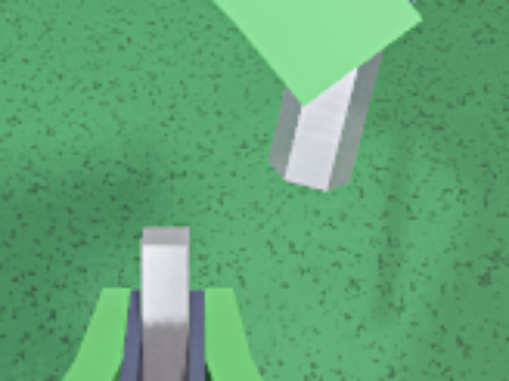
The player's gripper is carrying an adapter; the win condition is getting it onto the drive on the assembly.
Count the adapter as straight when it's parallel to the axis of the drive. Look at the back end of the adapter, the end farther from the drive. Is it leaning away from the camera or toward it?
Toward it

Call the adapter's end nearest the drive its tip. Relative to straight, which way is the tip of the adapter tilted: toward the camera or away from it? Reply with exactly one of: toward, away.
away

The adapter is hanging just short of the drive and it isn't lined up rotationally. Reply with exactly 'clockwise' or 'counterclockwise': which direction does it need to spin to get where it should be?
counterclockwise

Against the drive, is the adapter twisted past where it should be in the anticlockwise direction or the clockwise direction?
clockwise

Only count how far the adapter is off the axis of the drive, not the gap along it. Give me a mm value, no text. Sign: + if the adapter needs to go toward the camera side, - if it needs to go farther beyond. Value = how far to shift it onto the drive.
23.6

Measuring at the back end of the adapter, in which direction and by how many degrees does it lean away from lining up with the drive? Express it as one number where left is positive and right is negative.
-12°
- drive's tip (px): (165, 236)
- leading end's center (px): (307, 173)
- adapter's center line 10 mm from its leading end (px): (322, 114)
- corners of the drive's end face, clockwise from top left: (143, 227), (189, 227), (189, 245), (140, 245)
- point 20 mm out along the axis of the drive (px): (165, 91)
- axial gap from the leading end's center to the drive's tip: 1.4 mm
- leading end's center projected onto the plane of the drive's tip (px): (307, 182)
